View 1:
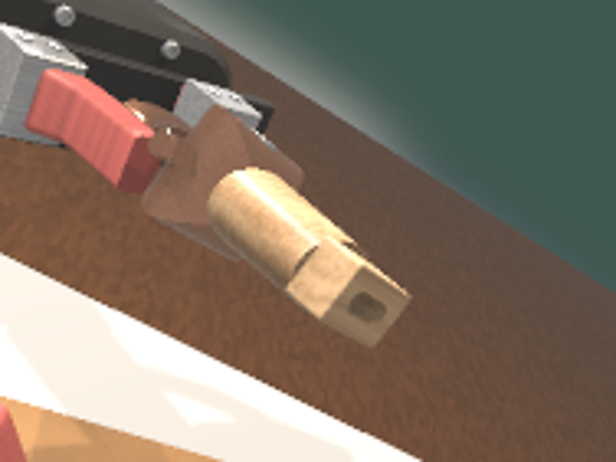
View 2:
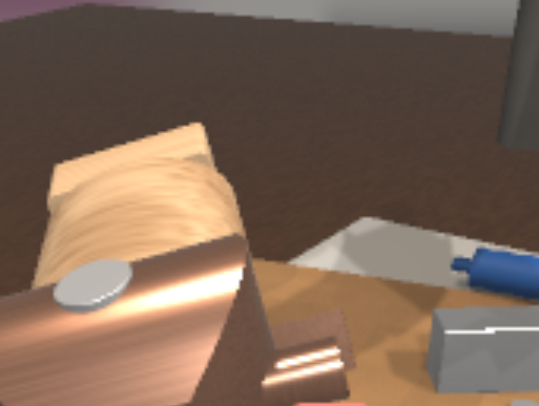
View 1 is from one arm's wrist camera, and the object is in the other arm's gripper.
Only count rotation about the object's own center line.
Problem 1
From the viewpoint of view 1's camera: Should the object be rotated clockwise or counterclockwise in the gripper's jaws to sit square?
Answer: counterclockwise
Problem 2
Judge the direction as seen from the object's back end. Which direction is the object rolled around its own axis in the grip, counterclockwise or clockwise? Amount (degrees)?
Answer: counterclockwise, 18°
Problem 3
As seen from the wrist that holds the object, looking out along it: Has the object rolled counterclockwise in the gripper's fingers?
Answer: yes
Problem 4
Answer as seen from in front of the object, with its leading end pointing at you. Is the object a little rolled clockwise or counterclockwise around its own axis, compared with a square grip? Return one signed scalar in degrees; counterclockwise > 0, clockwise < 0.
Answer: -18
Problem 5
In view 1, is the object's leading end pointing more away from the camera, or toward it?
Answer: toward
